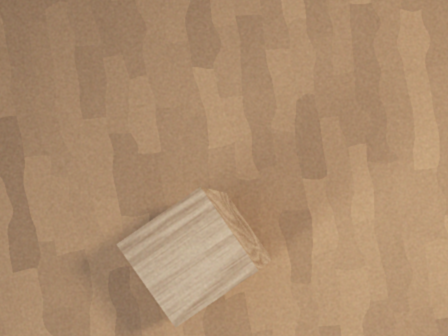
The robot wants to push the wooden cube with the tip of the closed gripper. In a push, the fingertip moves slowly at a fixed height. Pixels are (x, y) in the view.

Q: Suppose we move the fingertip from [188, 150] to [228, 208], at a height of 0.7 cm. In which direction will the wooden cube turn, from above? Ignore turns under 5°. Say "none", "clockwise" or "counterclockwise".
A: clockwise
